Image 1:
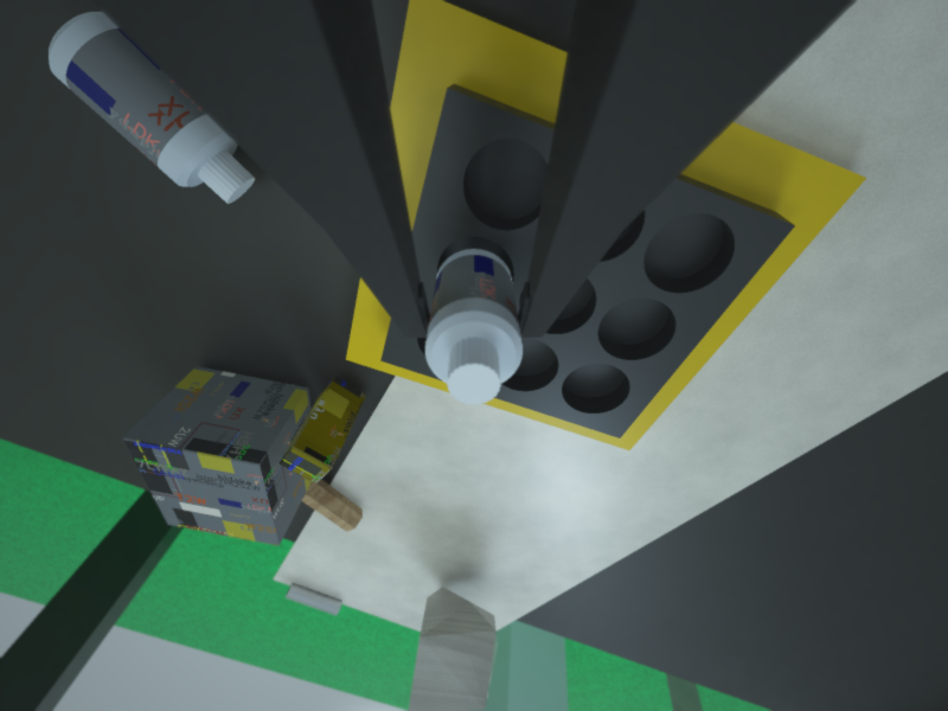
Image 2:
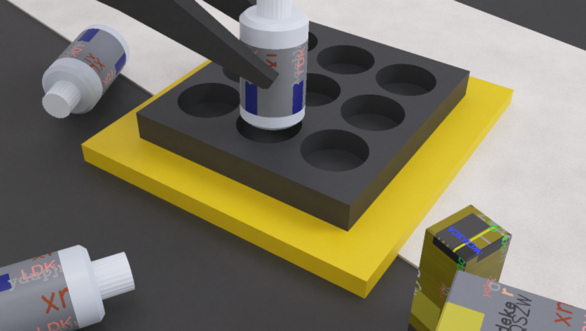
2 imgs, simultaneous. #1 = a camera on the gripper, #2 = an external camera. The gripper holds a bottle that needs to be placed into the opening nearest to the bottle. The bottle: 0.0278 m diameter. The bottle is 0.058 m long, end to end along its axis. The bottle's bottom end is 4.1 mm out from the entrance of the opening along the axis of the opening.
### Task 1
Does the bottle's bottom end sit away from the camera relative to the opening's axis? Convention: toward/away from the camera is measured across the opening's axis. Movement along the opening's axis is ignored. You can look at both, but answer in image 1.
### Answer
Yes
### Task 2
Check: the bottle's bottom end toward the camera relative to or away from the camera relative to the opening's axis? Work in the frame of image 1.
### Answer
Away
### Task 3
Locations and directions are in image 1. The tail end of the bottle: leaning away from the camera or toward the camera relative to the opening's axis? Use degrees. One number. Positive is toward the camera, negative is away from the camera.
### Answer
2
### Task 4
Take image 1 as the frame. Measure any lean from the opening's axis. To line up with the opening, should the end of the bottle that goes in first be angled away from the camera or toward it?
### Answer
toward
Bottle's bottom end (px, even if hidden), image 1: (473, 282)
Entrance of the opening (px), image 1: (475, 273)
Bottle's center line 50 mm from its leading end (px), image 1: (473, 365)
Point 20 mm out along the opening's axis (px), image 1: (468, 300)
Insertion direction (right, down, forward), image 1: [0.11, -0.59, 0.80]
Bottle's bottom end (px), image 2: (272, 116)
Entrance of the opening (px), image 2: (269, 123)
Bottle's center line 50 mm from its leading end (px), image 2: (274, 4)
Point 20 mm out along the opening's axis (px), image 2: (268, 84)
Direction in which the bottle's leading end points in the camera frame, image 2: [-0.03, 0.84, 0.54]
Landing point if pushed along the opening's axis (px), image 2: (272, 124)
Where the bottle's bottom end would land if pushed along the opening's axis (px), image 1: (475, 277)
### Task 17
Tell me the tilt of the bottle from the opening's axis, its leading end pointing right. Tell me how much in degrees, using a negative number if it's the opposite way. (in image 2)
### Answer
-1
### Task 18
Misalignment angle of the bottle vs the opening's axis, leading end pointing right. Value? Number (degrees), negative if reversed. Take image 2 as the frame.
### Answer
-1
